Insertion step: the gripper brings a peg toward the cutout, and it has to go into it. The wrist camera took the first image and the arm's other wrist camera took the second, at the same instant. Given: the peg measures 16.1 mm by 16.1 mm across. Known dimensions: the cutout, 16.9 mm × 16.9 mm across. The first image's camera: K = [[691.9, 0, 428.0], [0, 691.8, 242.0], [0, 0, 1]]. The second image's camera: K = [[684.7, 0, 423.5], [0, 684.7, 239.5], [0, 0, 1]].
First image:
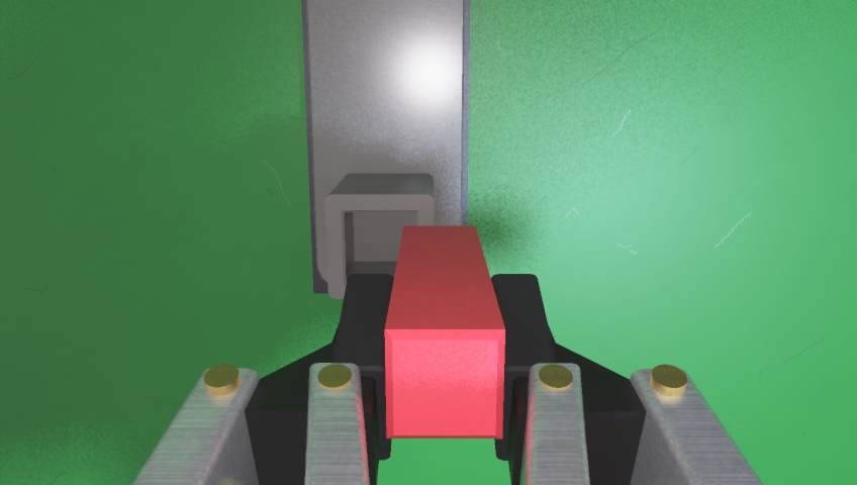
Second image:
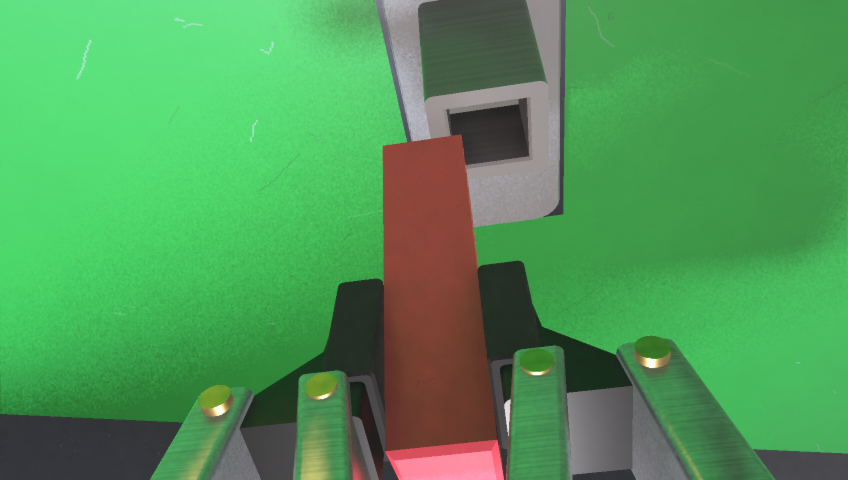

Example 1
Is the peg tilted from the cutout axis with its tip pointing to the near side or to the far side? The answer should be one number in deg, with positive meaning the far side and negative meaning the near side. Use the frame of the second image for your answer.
0
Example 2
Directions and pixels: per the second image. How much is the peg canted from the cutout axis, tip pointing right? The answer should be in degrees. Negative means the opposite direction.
0
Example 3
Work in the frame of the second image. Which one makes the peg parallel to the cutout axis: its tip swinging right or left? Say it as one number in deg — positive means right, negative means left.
0
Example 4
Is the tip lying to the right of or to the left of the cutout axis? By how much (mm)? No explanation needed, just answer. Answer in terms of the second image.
Left, 14 mm
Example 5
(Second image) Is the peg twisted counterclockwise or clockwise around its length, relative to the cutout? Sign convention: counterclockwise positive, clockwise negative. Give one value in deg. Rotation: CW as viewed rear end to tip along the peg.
0
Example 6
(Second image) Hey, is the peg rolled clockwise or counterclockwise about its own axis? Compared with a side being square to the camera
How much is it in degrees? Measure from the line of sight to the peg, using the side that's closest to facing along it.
Counterclockwise, 5°
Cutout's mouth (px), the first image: (380, 247)
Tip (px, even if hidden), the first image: (439, 259)
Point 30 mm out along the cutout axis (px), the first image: (369, 285)
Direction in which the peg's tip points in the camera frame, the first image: [0.00, -0.24, 0.97]
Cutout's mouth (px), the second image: (489, 135)
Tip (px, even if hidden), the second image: (427, 164)
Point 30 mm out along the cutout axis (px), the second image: (506, 241)
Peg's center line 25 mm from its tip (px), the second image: (433, 257)
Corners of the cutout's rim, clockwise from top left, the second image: (446, 111), (527, 99), (529, 158), (455, 168)
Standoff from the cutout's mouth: 7 mm
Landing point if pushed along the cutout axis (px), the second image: (425, 141)
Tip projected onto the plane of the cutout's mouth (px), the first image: (439, 251)
